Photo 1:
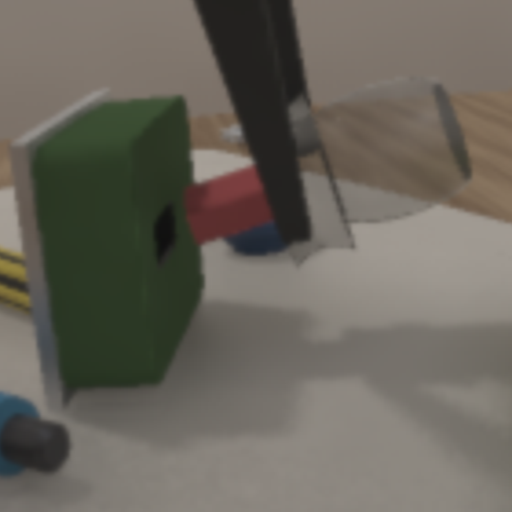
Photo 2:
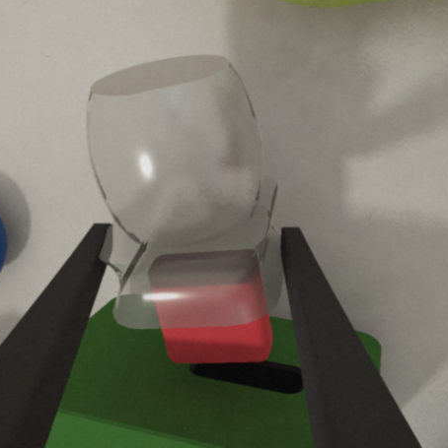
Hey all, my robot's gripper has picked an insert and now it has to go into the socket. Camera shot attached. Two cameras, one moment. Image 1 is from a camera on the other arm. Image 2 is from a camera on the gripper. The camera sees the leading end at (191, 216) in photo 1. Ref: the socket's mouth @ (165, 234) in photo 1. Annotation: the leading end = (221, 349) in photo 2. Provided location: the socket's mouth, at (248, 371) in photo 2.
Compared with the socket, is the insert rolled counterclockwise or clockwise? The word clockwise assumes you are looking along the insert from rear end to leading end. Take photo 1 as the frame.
Counterclockwise

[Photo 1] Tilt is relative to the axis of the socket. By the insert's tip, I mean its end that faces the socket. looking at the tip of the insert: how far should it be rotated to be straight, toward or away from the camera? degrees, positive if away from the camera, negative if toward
+5°

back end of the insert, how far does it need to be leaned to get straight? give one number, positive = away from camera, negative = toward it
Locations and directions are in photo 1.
-5°

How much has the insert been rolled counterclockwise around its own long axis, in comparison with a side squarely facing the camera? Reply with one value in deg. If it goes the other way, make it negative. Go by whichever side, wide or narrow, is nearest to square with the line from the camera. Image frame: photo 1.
18

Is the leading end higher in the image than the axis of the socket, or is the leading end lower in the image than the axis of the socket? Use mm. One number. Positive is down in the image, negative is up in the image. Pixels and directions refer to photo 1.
-4.3

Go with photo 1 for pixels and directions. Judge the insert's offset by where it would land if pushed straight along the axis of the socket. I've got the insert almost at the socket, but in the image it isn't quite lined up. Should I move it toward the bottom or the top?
bottom

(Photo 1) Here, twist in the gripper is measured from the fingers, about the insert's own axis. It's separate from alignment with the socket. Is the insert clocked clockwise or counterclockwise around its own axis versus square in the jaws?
Clockwise

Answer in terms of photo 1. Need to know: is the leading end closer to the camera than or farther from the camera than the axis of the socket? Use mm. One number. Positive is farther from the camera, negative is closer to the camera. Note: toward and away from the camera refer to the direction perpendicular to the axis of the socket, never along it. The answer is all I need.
5.2

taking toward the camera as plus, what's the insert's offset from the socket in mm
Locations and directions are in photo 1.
-5.2 mm

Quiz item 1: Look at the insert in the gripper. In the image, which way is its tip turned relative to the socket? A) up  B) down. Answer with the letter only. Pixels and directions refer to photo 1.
B

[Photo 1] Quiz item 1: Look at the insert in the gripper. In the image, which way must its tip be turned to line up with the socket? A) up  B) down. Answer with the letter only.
A
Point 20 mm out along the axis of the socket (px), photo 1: (244, 229)
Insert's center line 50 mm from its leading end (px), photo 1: (377, 154)
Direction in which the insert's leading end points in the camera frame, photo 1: [-0.95, 0.31, 0.08]
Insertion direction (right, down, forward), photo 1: [-0.99, 0.03, 0.11]
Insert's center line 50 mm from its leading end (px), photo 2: (179, 161)
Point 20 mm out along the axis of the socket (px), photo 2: (250, 292)
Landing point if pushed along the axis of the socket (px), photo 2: (220, 372)
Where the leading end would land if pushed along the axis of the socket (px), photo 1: (168, 217)
